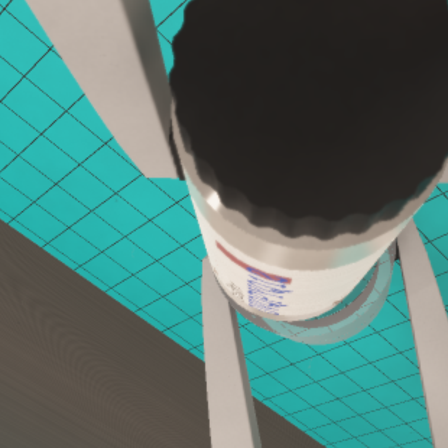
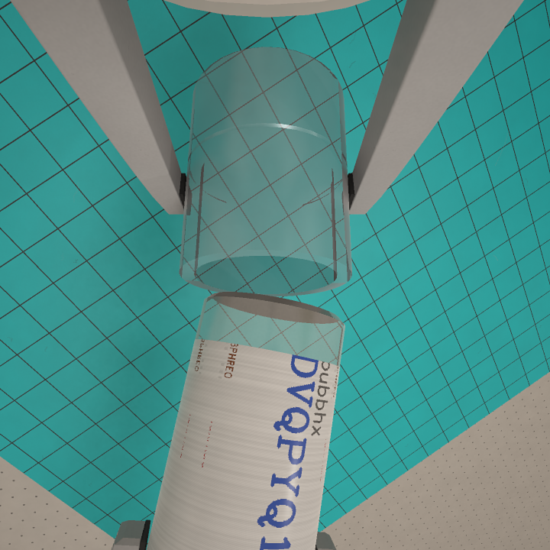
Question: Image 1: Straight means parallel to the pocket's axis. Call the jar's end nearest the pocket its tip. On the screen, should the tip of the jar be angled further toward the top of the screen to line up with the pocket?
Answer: Yes

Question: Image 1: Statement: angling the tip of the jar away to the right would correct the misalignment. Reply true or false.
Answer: true

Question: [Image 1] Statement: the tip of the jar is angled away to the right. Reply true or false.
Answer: false

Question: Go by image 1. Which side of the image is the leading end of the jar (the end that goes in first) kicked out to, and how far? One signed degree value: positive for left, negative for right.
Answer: 9°

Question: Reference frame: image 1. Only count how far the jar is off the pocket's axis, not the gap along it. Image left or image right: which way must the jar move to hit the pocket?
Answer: Image right

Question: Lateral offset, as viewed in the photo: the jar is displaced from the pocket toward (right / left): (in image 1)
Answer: Left

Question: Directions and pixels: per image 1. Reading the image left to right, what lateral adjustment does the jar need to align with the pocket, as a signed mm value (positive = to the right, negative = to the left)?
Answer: +3 mm

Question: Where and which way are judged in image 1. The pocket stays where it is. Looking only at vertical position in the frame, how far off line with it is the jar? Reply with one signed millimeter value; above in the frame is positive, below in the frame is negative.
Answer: -2 mm
